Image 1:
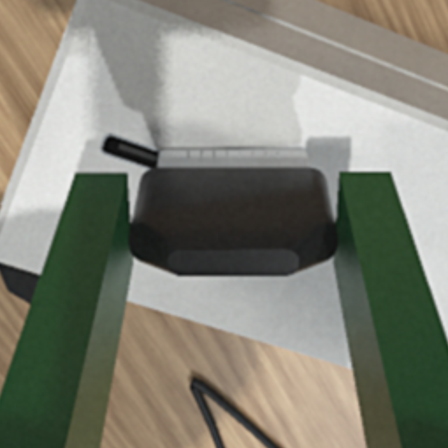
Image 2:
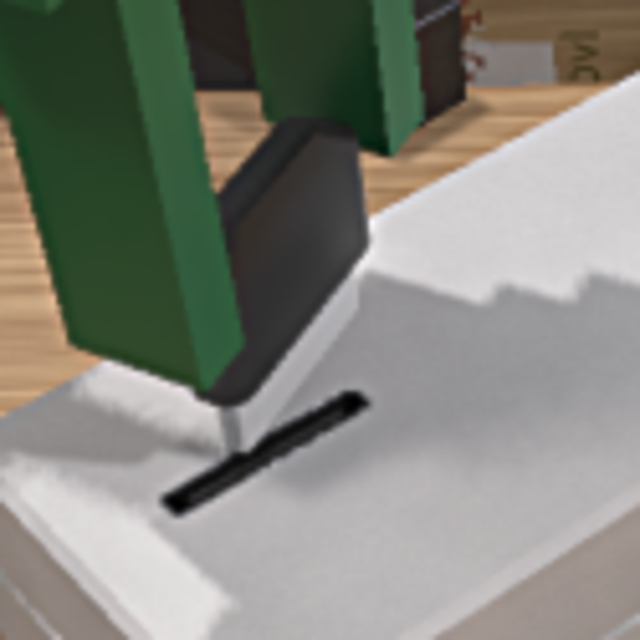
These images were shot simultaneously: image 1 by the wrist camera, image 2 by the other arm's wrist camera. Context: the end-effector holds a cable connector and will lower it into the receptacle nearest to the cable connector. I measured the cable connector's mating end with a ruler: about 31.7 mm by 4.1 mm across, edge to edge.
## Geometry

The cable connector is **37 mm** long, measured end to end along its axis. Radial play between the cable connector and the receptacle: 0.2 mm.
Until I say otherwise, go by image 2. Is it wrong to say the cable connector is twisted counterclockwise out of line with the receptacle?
No
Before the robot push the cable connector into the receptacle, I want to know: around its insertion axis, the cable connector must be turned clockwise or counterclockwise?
Clockwise
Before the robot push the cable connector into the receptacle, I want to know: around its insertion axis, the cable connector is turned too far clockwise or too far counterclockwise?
Too far counterclockwise
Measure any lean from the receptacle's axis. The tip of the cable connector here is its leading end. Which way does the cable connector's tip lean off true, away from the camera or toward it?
Away
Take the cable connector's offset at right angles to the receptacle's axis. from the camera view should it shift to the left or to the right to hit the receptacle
to the left
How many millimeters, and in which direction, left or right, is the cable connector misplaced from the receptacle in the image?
5.2 mm, right
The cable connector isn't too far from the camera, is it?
Yes, it is.
